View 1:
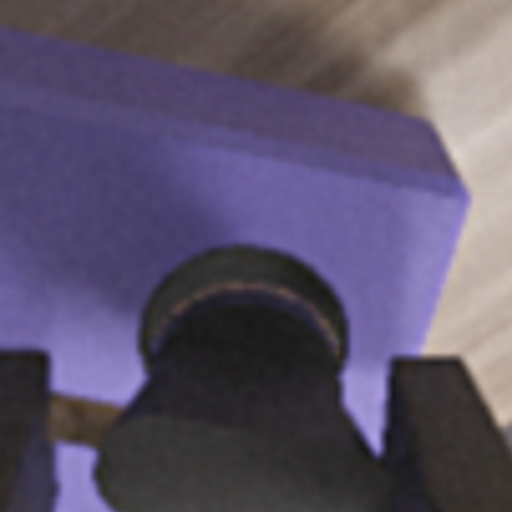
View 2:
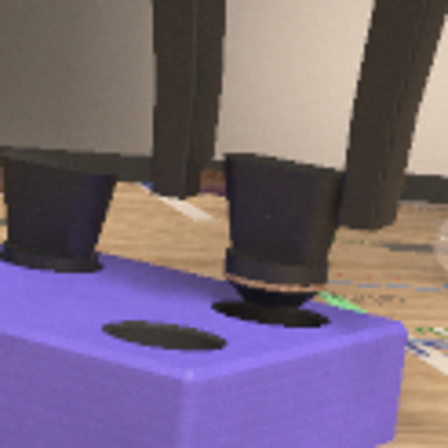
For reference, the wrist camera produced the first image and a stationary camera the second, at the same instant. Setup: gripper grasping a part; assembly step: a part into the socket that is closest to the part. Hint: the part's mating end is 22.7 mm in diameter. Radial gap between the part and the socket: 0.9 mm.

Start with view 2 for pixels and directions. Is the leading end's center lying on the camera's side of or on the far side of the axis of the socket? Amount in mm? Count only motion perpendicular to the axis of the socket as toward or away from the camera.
0.0 mm
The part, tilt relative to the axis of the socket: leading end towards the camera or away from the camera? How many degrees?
0°
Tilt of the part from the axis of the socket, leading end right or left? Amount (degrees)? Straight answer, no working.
0°
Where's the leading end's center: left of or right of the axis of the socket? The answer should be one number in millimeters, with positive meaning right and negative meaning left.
0.0
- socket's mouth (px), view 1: (243, 344)
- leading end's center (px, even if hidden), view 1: (243, 355)
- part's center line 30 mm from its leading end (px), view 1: (246, 485)
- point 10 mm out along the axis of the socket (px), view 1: (244, 382)
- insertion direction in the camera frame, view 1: [0.03, -0.50, 0.86]
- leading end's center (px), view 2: (272, 301)
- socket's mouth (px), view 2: (270, 313)
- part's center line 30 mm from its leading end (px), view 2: (288, 168)
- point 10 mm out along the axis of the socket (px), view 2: (276, 269)
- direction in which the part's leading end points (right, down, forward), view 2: [-0.09, 0.99, 0.15]
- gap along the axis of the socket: 2.8 mm
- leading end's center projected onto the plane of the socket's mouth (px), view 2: (270, 313)
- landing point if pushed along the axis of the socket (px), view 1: (243, 344)
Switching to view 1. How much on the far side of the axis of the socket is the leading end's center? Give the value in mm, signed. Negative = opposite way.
0.0
